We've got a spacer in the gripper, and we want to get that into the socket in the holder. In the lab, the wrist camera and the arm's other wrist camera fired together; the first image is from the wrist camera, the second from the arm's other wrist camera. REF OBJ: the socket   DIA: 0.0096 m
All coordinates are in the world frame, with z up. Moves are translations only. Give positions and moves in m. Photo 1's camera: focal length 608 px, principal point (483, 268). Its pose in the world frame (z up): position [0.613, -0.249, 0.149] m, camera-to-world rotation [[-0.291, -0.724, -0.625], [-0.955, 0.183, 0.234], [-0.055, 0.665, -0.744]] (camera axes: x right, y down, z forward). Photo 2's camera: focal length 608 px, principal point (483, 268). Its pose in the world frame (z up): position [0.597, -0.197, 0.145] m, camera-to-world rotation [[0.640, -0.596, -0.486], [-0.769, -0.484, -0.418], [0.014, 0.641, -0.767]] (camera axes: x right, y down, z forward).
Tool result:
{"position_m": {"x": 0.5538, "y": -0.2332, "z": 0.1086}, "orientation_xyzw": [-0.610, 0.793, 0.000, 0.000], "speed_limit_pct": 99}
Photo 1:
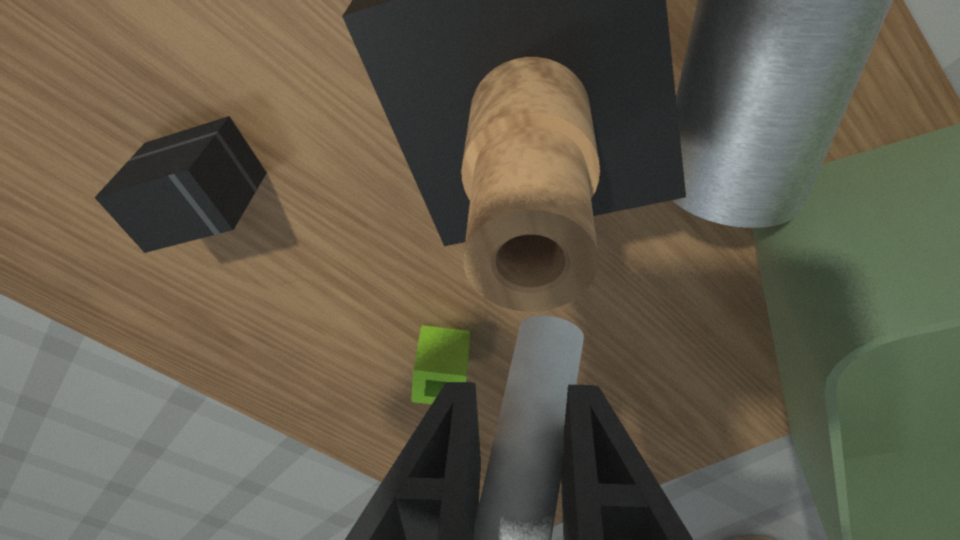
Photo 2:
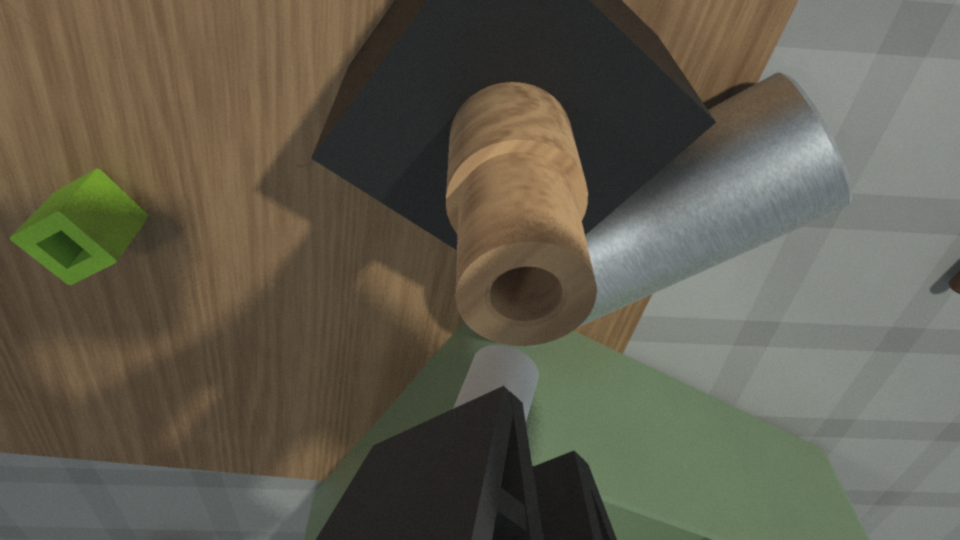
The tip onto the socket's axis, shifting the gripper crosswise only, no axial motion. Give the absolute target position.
{"x": 0.5599, "y": -0.2319, "z": 0.1086}

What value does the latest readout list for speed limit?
99%
